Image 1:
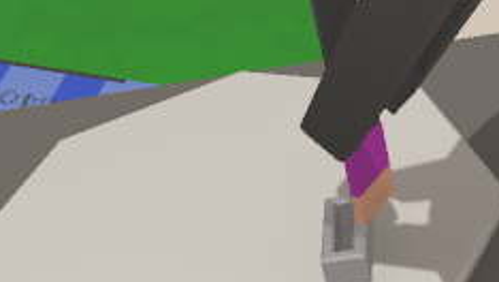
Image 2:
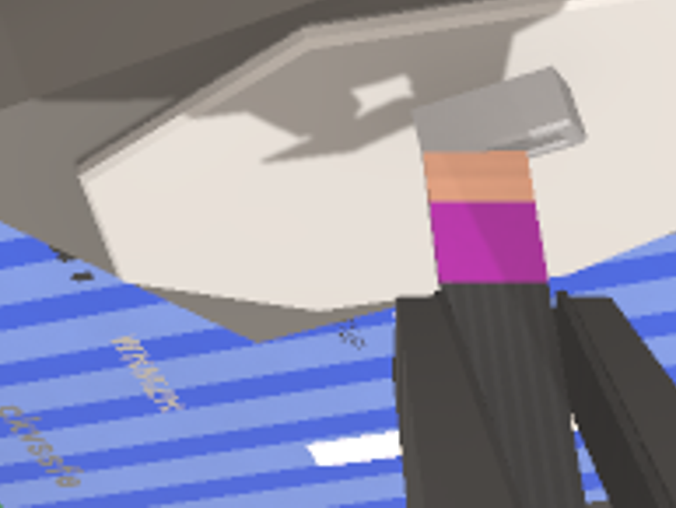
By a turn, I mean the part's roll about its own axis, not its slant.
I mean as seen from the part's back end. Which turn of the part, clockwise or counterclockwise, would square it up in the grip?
Clockwise
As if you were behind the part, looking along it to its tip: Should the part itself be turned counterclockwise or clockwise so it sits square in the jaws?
Clockwise
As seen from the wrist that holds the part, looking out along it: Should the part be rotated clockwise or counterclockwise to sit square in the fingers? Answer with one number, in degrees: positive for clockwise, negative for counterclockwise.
+5
